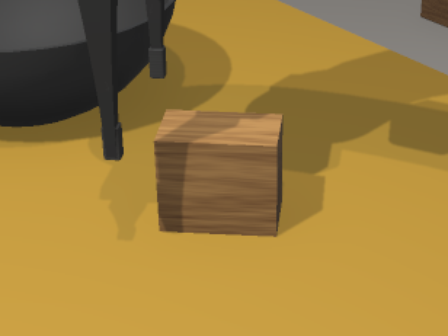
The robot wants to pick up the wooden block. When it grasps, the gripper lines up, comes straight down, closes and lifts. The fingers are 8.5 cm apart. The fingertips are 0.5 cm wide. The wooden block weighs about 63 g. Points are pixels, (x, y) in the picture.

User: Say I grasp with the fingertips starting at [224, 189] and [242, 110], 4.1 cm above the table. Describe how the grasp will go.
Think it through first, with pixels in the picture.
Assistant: Way in: clear.
The fingers overlap it by 1.0 cm from their tips.
Width at the pads: 3.5 cm
Once gripped, the pads press on it head-on.
Weight: about 63 g
Center of mass: [221, 172], 0.7 cm horizontally from the middle of where it's gripped
The pads can hold that.
Answer: It's held firmly, and lifts cleanly.
